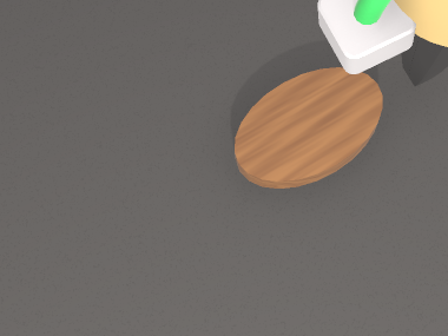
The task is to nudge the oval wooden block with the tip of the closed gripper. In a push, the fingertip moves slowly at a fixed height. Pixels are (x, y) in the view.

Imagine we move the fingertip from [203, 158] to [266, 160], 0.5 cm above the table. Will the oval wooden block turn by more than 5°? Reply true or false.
true
